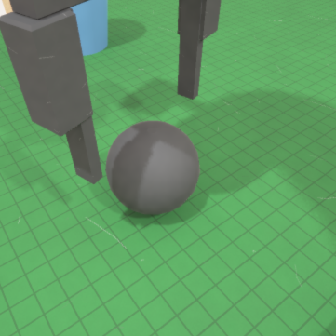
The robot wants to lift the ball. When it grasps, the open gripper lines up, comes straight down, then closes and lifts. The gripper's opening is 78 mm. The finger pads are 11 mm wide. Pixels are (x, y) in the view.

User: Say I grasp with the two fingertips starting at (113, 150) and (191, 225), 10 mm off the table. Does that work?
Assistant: Yes
